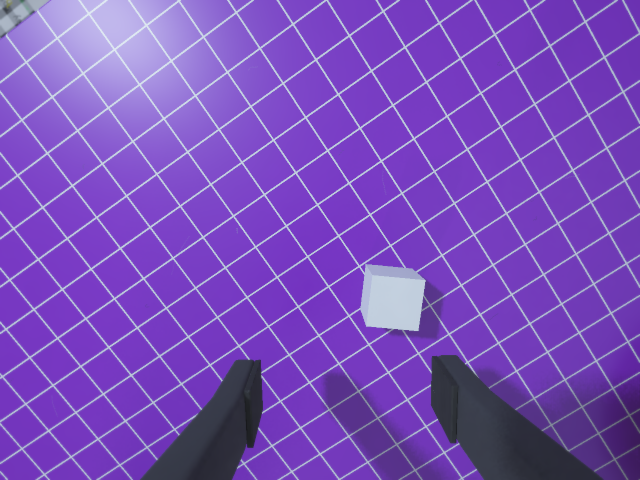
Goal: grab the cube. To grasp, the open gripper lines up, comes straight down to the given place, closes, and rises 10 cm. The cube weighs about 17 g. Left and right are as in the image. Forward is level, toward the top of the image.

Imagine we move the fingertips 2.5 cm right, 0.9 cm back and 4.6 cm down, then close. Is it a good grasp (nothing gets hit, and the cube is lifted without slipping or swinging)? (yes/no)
no

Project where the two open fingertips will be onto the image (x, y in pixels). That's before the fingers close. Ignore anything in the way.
(321, 355) and (451, 352)

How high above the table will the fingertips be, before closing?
1.4 cm
